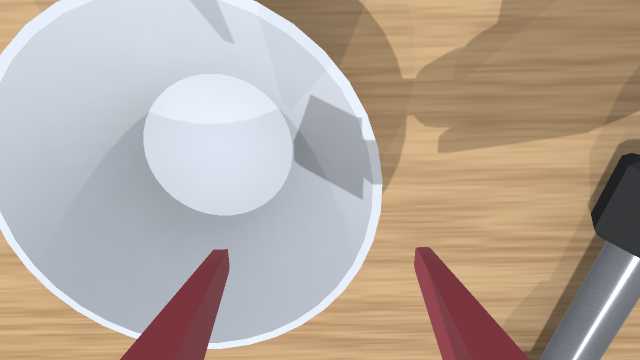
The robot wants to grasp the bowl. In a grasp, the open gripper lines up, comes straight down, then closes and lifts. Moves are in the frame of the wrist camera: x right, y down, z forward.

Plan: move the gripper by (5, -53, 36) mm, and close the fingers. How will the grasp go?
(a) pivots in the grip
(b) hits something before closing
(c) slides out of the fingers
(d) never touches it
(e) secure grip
a

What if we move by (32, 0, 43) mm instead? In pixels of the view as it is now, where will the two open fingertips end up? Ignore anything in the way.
(323, 239) and (465, 238)

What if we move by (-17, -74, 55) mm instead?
(219, 78) and (352, 77)

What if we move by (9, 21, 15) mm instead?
(260, 304) and (428, 303)
